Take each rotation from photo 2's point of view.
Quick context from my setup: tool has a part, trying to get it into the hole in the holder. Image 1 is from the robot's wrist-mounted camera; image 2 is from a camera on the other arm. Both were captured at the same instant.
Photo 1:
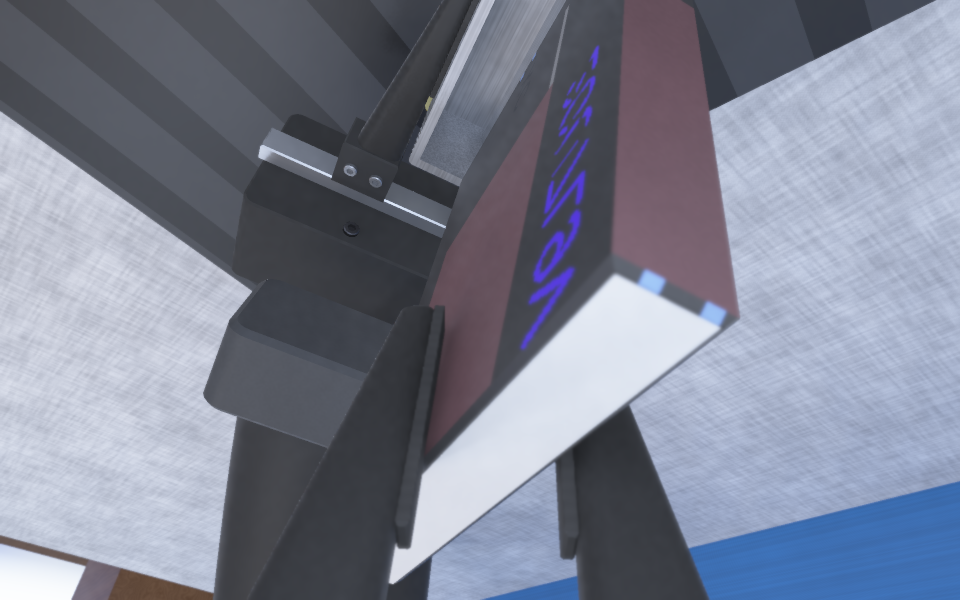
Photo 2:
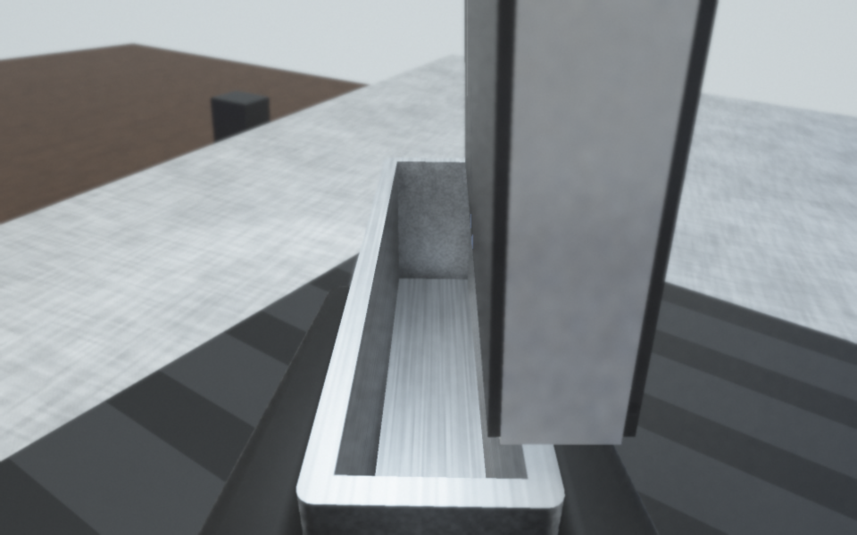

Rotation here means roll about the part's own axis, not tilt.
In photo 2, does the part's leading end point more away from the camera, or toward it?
Away

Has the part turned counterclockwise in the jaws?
No
